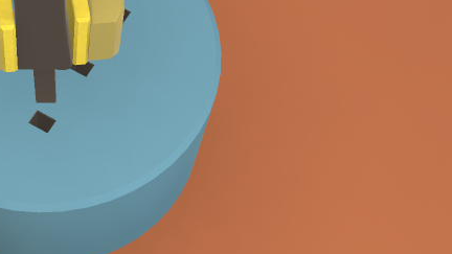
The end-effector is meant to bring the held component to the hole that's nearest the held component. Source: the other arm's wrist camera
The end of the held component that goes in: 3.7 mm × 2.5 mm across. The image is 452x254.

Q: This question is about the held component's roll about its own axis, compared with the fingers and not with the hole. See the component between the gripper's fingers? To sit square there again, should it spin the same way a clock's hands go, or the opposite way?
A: It should spin the opposite way to a clock's hands, by 9°.

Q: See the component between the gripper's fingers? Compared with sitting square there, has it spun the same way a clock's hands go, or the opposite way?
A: It has spun the same way as a clock's hands, by 9°.

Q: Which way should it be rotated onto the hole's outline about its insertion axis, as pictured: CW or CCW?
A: CW

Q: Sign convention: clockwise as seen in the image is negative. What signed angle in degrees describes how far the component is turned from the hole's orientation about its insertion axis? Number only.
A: 30

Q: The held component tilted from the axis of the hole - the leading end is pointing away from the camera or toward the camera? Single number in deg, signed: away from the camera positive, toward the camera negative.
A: -1
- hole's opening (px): (42, 121)
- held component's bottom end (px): (46, 97)
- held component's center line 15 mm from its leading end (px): (43, 49)
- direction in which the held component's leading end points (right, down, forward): [0.01, 0.35, 0.94]
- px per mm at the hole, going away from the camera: 4.6
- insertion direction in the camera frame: [-0.01, 0.34, 0.94]
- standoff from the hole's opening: 8.4 mm
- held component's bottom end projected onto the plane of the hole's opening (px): (47, 119)
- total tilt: 1 degree
